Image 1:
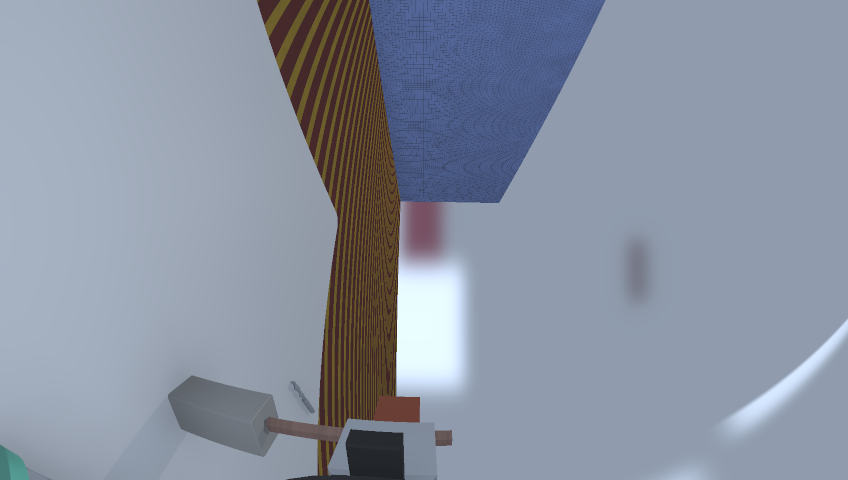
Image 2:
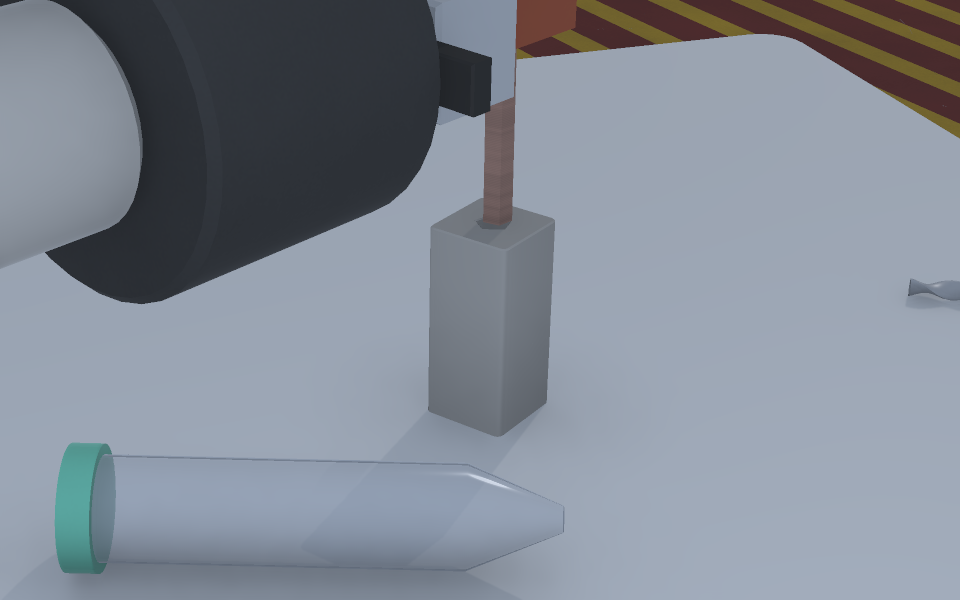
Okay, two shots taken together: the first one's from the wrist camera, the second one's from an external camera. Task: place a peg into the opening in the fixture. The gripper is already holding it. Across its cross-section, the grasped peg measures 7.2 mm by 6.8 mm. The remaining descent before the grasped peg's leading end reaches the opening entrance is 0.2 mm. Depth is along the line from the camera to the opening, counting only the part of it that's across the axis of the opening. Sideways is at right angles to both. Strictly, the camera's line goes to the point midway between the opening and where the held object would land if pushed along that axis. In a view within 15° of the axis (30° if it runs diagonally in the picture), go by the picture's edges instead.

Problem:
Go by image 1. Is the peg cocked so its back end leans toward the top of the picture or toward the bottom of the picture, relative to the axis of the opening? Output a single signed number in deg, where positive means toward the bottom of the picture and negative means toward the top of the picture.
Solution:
-1
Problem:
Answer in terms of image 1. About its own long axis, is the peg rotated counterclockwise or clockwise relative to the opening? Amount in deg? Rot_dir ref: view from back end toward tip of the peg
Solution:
28° clockwise
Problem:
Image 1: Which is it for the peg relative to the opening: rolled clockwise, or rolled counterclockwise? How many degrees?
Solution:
28° clockwise
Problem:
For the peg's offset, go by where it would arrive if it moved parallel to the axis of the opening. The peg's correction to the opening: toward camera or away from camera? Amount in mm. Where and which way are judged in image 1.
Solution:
Toward camera, 1.1 mm.
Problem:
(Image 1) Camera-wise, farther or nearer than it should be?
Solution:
Farther
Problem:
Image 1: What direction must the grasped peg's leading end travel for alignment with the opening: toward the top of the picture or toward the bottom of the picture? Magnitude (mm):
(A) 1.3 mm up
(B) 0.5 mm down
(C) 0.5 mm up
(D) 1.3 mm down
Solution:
D
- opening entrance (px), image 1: (267, 425)
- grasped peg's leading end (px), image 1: (269, 423)
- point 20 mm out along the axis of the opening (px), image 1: (307, 433)
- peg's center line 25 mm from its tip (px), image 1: (319, 431)
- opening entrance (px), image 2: (493, 222)
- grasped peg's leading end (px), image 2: (496, 219)
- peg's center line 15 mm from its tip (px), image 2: (498, 162)
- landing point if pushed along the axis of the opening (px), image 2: (496, 220)
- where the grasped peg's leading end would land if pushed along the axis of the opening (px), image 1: (269, 423)
